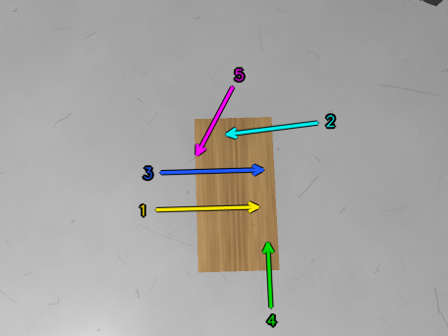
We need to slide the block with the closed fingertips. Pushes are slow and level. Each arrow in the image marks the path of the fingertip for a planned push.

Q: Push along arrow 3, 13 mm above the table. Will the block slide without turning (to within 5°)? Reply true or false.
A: false
